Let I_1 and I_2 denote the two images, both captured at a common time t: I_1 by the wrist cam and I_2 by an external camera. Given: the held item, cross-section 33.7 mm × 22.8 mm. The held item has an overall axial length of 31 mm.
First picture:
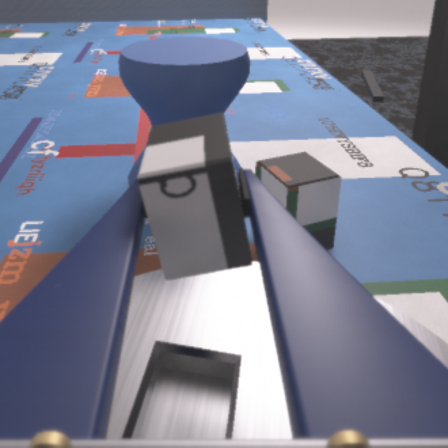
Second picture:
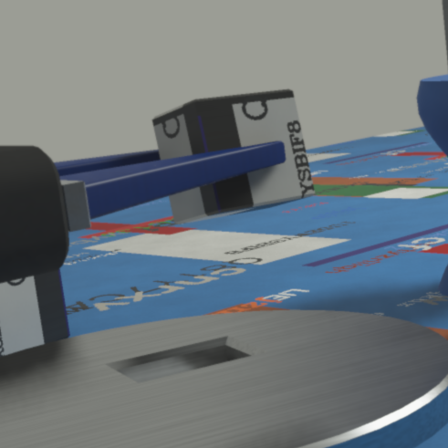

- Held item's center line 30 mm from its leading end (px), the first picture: (186, 143)
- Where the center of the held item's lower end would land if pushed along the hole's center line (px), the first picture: (208, 339)
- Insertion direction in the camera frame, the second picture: [0.11, 0.98, 0.19]
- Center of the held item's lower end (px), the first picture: (208, 237)
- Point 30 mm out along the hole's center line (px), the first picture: (182, 319)
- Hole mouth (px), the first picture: (184, 404)
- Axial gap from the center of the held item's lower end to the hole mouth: 38.8 mm
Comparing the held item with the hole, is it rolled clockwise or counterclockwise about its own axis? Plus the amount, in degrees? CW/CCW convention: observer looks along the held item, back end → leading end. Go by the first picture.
Counterclockwise, 11.5°
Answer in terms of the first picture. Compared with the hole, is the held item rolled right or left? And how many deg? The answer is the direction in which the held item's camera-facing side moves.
Right, 11.5°
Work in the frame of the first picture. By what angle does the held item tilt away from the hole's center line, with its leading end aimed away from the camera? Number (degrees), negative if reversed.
-1.7
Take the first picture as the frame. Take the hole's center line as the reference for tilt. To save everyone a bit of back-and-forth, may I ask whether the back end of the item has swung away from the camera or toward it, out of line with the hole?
Away
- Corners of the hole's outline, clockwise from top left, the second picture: (113, 363), (224, 338), (259, 352), (142, 379)
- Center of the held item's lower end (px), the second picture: (245, 210)
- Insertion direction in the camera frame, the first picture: [0.01, 0.94, 0.35]
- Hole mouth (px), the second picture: (185, 358)
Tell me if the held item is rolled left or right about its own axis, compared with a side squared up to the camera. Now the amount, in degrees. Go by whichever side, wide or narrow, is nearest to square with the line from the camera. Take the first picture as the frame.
Left, 6.2°
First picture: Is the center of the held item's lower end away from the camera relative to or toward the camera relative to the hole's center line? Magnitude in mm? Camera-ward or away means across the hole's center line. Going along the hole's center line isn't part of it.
Away, 21.9 mm
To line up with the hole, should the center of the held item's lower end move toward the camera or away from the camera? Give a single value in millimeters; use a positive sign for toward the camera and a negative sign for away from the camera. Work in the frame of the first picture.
21.9
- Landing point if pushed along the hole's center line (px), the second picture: (261, 342)
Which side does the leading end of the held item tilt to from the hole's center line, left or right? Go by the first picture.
Right
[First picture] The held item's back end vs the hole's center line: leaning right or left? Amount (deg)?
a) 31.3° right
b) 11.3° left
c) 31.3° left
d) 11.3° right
b
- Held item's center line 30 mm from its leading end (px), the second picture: (223, 106)
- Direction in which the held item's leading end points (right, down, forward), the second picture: [0.21, 0.98, 0.02]
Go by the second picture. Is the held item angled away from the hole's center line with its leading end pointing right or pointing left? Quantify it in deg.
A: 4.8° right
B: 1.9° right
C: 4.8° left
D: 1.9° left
A
